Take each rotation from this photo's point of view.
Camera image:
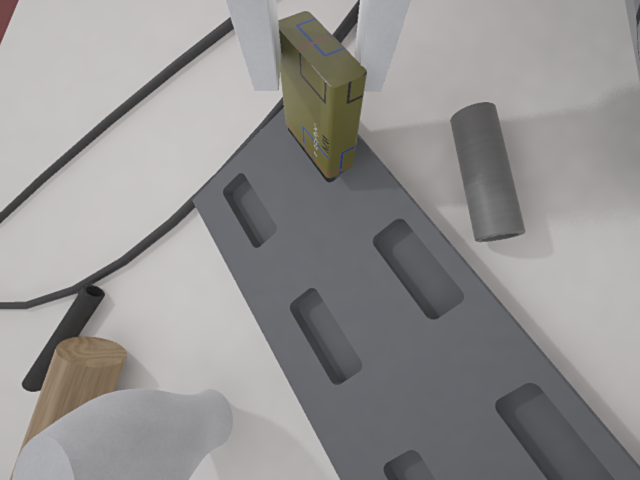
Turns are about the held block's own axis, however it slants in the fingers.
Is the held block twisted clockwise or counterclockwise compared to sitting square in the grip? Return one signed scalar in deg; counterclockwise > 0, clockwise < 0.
32
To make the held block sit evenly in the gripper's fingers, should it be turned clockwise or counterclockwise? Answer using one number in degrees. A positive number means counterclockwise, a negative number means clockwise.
-32
